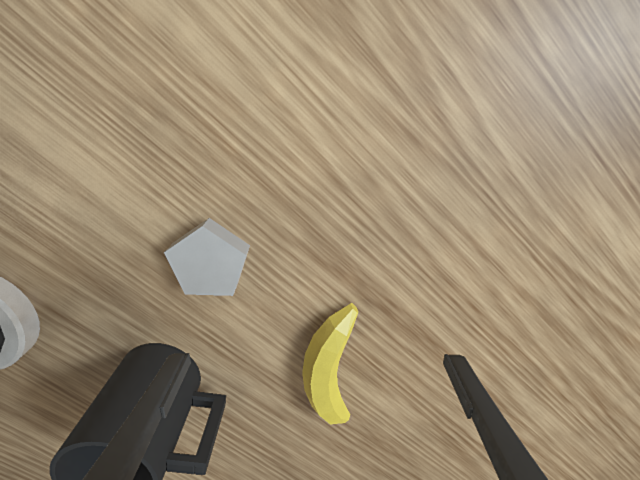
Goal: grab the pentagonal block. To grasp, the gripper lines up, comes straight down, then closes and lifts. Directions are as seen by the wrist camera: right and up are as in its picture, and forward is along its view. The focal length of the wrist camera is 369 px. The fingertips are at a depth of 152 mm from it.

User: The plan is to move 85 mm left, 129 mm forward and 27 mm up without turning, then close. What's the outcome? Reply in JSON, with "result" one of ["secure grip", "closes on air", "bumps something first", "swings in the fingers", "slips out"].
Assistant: {"result": "secure grip"}
